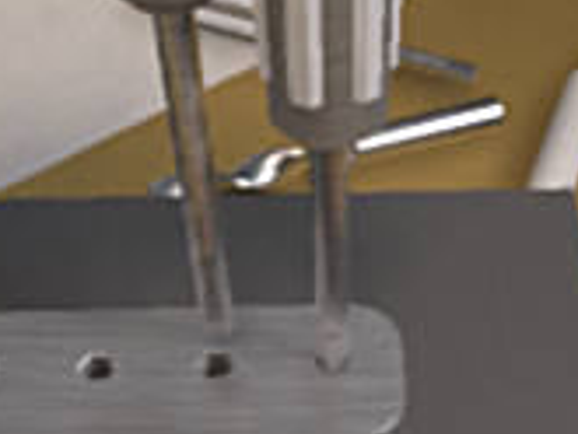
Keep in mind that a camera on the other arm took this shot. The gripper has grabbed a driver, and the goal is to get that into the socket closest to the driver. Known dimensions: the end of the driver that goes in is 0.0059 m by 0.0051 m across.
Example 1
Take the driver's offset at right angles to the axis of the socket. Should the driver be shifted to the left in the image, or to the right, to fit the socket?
It should be shifted to the left.
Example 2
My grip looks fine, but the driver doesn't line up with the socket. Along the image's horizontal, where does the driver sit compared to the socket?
To the right of it.
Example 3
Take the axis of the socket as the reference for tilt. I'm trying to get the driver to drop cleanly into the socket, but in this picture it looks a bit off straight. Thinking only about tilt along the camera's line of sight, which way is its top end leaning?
Away from the camera
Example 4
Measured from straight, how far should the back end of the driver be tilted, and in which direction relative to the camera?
6.6°, toward the camera
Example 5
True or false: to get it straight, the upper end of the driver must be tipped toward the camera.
True
